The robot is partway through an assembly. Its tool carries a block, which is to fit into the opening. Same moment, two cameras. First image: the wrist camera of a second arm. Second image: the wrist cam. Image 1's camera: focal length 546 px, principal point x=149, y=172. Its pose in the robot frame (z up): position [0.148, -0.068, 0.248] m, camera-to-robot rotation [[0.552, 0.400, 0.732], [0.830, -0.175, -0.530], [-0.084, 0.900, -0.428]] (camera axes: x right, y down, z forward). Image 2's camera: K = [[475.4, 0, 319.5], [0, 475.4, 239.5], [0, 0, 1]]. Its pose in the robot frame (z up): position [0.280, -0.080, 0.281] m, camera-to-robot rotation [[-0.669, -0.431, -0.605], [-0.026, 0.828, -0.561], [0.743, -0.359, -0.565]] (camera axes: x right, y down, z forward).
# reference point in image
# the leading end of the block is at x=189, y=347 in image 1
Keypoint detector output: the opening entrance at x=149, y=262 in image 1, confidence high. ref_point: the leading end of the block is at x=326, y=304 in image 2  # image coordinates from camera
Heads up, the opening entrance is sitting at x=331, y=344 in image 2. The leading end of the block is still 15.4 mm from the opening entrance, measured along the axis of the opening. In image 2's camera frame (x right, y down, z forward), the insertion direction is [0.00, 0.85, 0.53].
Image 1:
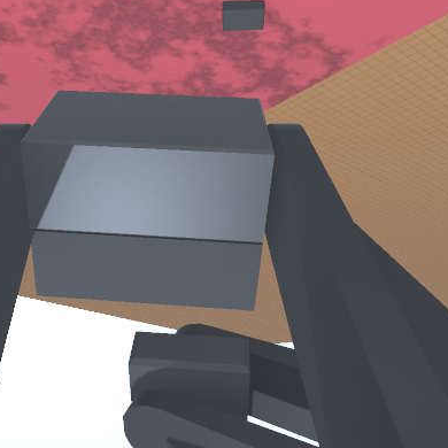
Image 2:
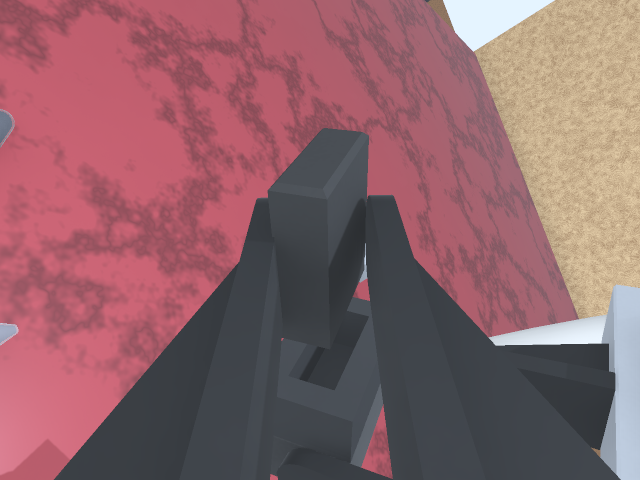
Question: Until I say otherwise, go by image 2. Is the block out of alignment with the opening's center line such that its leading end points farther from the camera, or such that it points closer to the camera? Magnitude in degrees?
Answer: farther, 3.1 deg
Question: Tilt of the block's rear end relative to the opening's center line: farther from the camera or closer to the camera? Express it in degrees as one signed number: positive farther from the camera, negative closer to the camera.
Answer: -3.1
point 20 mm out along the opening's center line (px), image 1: x=148, y=358
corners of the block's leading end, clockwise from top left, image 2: x=326, y=268, x=358, y=275, x=326, y=348, x=289, y=339
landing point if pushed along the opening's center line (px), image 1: x=194, y=272
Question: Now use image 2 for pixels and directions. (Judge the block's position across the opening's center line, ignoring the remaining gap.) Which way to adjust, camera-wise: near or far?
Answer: Far.
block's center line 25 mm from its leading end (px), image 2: x=323, y=163
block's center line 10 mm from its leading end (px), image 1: x=190, y=391
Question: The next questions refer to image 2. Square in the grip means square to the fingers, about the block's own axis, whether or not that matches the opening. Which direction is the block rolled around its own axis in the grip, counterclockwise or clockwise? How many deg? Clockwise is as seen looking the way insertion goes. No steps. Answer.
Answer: clockwise, 19.2 deg
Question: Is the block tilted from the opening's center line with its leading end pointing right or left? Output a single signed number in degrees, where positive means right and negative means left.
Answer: +1.2
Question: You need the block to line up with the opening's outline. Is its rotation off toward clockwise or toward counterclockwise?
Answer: It's off toward counterclockwise.
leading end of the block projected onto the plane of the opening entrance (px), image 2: x=326, y=371
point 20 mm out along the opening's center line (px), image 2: x=332, y=256
